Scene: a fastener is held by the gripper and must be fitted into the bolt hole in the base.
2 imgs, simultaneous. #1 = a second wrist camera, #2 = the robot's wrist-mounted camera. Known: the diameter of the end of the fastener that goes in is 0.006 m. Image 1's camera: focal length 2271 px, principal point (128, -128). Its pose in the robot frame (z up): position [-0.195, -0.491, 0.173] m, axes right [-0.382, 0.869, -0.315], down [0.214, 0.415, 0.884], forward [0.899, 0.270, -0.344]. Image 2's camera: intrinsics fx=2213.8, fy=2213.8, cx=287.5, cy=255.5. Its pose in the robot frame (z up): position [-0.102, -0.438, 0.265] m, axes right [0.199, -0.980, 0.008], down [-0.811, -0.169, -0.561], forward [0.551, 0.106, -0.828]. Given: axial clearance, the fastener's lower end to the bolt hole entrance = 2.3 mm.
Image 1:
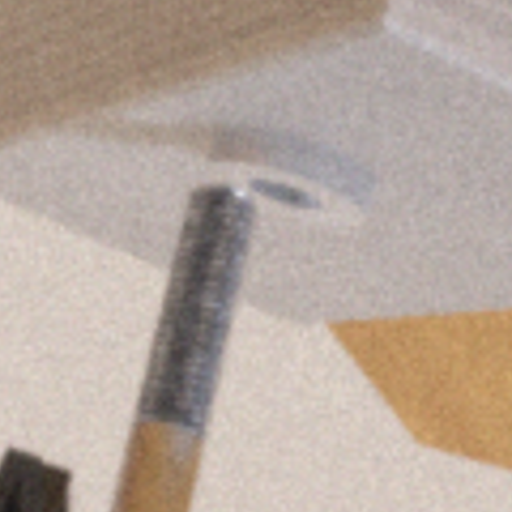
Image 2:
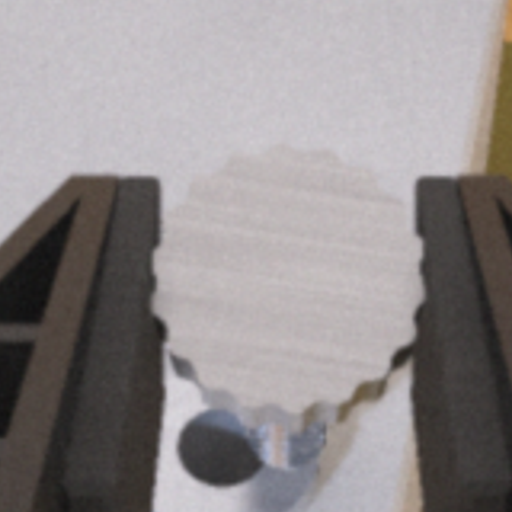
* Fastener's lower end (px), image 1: (223, 201)
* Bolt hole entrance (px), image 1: (285, 194)
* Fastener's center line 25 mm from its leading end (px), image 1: (156, 484)
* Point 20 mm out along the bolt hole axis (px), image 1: (210, 433)
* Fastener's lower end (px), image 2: (288, 428)
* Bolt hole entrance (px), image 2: (222, 446)
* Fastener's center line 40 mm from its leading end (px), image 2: (288, 284)
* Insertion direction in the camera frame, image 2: [-0.01, 0.56, 0.83]
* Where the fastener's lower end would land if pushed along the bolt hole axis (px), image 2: (287, 444)
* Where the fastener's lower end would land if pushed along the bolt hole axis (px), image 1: (232, 175)
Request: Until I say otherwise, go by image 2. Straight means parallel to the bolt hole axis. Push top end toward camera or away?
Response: away
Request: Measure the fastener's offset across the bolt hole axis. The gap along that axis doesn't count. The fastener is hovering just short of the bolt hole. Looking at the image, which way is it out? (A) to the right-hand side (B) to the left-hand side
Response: A
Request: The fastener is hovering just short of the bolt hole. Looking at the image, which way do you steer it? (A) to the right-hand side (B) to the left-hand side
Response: B
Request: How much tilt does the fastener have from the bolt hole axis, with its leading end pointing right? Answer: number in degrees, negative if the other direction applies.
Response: 1
